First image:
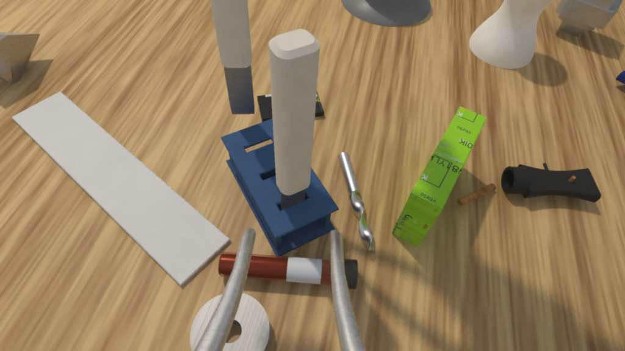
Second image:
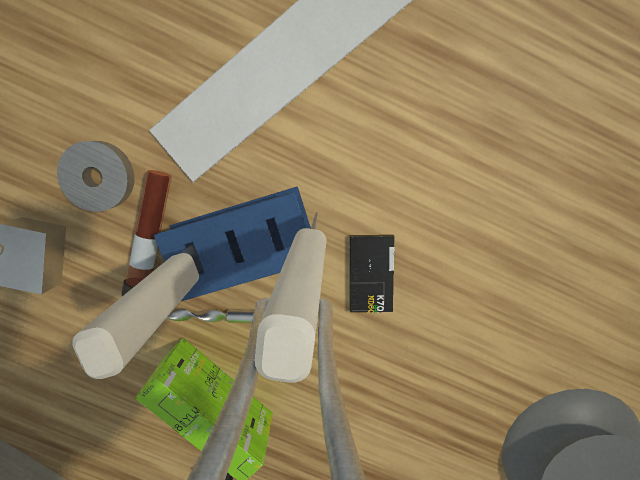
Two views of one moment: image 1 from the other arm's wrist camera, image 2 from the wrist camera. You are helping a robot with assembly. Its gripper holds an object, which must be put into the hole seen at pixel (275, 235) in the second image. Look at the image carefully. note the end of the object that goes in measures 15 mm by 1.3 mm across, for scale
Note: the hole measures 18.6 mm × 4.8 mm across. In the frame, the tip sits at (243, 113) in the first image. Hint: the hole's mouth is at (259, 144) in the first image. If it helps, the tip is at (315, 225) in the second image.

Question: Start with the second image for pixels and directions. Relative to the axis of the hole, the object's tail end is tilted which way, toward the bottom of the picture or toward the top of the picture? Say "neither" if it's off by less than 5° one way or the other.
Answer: neither
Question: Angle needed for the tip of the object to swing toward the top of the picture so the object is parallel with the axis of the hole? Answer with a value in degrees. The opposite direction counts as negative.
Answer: -0.8
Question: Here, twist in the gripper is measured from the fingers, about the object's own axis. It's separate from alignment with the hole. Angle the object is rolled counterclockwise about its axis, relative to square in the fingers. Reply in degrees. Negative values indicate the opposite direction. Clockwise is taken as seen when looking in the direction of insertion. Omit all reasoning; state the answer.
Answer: -6.1
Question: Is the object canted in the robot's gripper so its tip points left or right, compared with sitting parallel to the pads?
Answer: Right
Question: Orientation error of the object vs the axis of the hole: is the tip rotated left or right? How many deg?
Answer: Right, 2.0°
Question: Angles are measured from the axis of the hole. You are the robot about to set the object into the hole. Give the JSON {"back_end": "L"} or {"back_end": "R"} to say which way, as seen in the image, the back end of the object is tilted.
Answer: {"back_end": "L"}
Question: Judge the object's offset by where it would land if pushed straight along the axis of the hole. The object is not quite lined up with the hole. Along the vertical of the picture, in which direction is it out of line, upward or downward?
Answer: Upward
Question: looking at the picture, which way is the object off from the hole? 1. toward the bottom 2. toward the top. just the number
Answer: 2
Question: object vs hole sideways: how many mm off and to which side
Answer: 22 mm, right
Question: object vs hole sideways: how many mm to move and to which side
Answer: 22 mm, left
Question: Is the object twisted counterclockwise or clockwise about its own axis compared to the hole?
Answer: Clockwise
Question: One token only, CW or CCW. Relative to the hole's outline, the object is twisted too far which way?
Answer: CW
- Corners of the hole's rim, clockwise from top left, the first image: (243, 147), (270, 137), (274, 142), (247, 152)
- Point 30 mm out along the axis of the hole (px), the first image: (255, 110)
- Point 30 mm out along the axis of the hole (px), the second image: (268, 250)
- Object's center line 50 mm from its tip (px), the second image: (308, 252)
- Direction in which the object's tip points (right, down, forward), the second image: [0.05, -0.24, 0.97]
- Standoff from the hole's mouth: 7 mm
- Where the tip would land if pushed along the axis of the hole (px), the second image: (315, 222)
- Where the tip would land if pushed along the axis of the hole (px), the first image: (244, 121)
